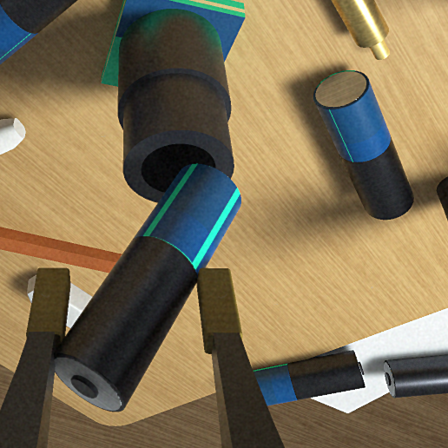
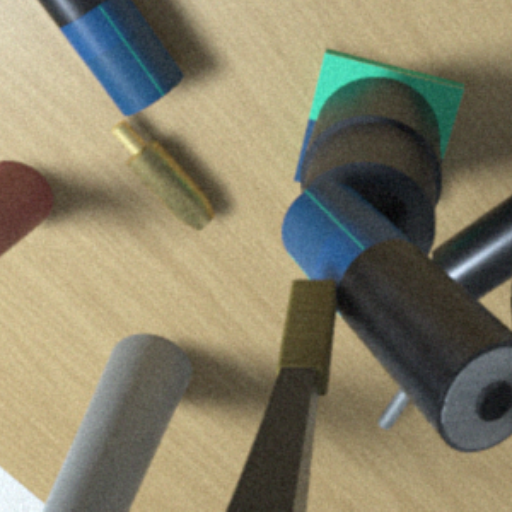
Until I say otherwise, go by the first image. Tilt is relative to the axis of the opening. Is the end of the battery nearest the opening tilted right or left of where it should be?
right
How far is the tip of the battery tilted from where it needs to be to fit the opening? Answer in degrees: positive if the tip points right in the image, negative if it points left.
+29°
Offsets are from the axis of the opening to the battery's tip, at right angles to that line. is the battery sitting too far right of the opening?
yes
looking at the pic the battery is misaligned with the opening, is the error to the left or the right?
to the right
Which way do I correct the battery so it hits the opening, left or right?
left
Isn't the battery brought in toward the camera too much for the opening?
No
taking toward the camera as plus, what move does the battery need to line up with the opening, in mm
+4.7 mm
